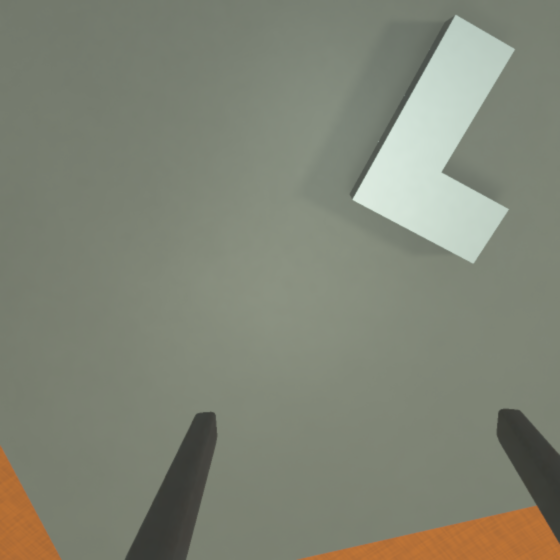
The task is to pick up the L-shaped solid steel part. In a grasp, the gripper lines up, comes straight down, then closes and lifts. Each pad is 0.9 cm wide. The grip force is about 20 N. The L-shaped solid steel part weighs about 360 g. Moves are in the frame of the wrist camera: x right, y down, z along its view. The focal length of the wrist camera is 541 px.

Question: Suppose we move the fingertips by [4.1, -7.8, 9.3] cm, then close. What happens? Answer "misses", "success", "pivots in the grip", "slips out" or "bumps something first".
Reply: misses
